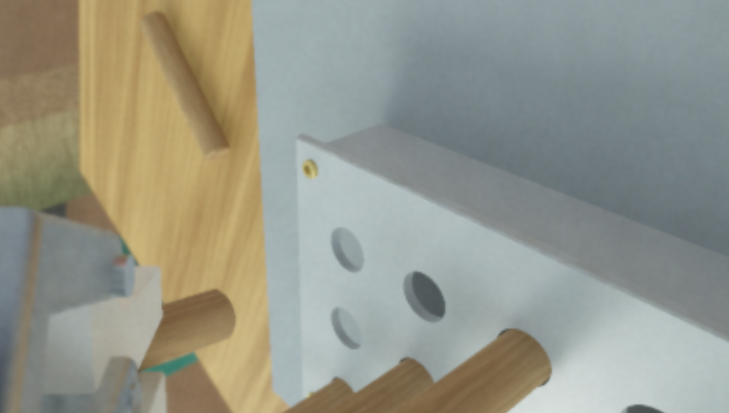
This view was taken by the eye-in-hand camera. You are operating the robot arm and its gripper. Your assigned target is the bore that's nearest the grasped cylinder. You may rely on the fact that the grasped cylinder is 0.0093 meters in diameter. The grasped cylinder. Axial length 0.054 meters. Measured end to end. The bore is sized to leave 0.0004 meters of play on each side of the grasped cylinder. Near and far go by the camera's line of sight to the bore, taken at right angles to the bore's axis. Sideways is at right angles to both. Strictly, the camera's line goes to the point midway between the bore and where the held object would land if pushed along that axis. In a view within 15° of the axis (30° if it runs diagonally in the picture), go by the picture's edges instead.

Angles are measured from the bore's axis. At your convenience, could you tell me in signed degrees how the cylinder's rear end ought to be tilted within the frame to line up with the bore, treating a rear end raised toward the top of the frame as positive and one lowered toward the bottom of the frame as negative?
-6°
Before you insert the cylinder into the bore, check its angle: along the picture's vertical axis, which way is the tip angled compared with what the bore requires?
Down
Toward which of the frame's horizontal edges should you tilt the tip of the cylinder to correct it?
Toward the top edge
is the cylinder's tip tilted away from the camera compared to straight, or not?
yes
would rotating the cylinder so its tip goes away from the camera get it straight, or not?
no
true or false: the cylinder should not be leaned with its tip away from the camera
true
